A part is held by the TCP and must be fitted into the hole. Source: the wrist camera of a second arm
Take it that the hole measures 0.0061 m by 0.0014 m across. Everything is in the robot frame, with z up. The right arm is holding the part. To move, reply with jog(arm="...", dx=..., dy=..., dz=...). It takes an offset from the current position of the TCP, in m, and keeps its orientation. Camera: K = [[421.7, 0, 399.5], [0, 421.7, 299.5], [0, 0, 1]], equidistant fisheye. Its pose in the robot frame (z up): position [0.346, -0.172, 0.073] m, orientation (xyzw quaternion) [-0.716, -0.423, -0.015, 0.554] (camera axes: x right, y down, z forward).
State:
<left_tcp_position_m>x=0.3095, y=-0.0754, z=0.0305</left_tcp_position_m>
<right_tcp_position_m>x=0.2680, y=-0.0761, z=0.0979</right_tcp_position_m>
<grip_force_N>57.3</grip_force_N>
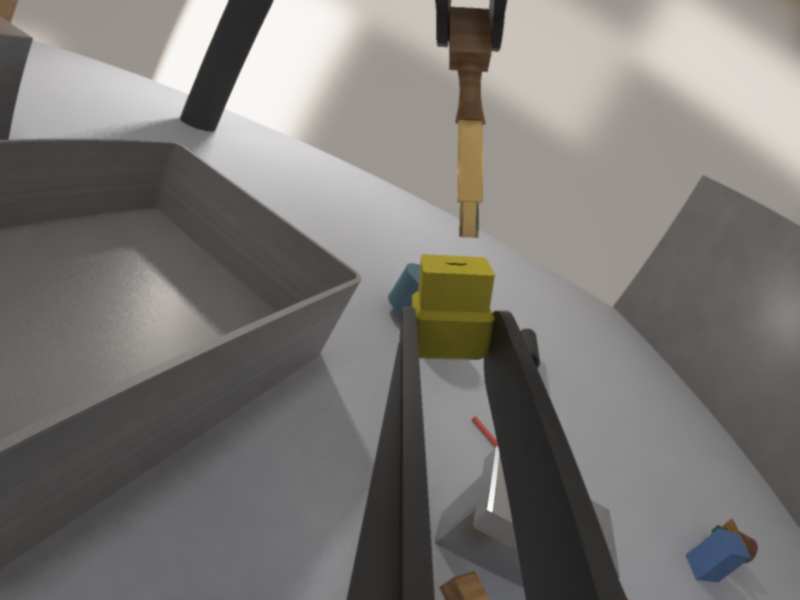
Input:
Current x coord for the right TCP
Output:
0.2680
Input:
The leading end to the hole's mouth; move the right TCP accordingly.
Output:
jog(arm="right", dx=0.0009, dy=0.0007, dz=-0.0073)
